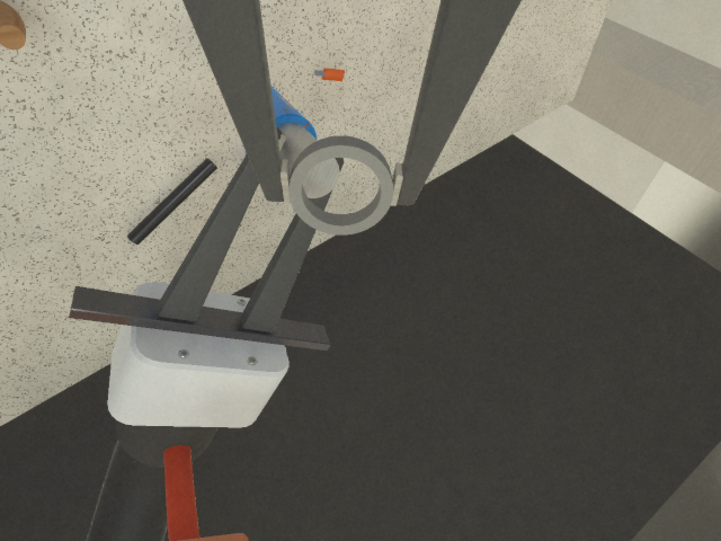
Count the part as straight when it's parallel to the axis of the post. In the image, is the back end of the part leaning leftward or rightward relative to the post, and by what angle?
Leftward, 20°
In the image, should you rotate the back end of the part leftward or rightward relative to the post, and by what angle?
Rightward, 20°
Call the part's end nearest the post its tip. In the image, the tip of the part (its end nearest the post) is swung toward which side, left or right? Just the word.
right
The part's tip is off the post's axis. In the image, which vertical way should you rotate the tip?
Down
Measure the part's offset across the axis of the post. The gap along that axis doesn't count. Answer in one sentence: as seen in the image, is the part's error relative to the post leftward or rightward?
Its error is rightward.
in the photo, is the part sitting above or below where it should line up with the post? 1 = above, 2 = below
1
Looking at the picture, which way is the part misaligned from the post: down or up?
Up
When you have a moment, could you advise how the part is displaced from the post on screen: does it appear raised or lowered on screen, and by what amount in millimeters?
Raised, 2 mm
